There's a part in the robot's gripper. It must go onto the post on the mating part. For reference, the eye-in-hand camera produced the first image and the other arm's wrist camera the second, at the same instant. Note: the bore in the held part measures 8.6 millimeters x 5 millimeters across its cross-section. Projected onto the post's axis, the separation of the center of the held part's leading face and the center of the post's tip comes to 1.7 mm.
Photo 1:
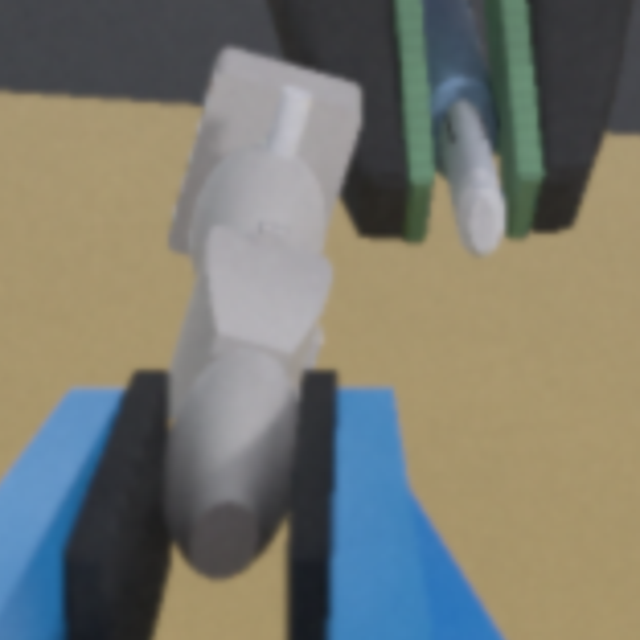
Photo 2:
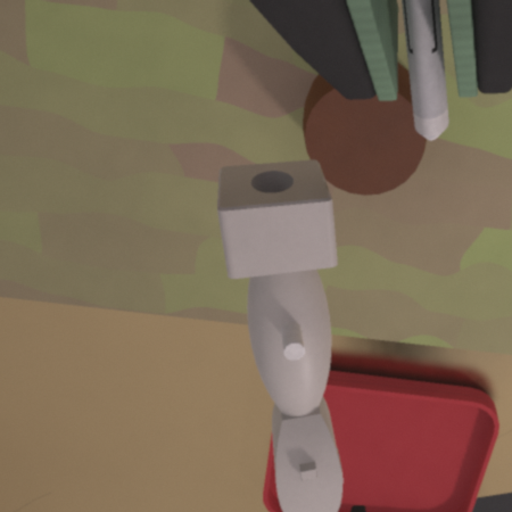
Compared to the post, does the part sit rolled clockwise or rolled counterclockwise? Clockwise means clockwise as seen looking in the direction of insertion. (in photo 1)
clockwise

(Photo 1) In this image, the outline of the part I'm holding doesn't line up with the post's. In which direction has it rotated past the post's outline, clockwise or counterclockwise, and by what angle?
Clockwise, 18°.

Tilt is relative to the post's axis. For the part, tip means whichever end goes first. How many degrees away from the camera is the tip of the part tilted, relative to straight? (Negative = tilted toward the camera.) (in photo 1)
9°

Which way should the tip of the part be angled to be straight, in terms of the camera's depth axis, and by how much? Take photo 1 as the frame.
Toward the camera, 9°

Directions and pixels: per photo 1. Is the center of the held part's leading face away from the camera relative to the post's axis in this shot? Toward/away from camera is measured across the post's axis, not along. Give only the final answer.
no

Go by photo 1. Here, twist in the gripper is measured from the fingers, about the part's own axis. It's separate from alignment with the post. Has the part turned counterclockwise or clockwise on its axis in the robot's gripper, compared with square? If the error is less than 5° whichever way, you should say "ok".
clockwise

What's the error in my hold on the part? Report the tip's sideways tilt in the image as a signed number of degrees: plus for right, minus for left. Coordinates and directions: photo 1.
2°

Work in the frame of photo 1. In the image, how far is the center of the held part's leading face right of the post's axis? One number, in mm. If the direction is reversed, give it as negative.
-17.8
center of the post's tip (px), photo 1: [482, 224]
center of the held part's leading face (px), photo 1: [266, 151]
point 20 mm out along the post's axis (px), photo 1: [508, 339]
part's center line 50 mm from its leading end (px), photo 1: [242, 375]
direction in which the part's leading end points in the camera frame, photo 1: [0.00, -0.34, 0.94]
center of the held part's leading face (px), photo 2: [272, 181]
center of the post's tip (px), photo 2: [432, 131]
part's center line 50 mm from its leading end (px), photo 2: [310, 496]
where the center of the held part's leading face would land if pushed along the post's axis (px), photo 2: [269, 168]
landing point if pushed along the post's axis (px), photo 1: [266, 142]
